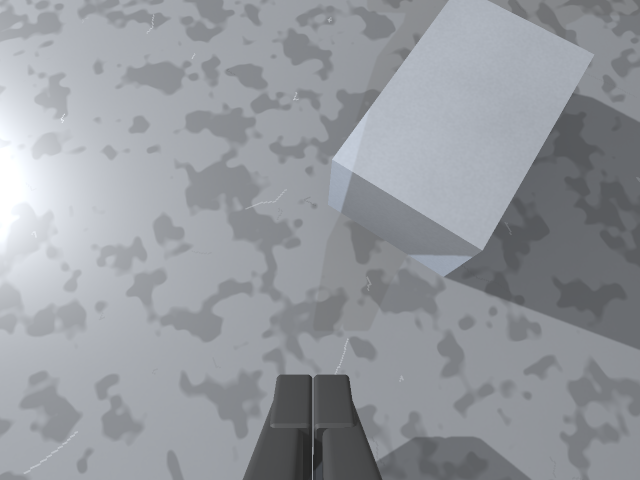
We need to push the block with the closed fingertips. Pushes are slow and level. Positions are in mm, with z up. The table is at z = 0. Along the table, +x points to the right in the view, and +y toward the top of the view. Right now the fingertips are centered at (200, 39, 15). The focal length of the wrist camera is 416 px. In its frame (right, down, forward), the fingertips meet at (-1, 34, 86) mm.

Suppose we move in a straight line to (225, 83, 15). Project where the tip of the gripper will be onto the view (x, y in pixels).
(418, 201)

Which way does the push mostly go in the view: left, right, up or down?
up

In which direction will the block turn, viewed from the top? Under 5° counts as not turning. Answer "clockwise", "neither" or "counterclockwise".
neither

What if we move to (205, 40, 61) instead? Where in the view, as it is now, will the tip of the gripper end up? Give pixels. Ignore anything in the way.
(365, 425)

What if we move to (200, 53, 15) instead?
(313, 331)

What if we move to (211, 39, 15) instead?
(368, 403)
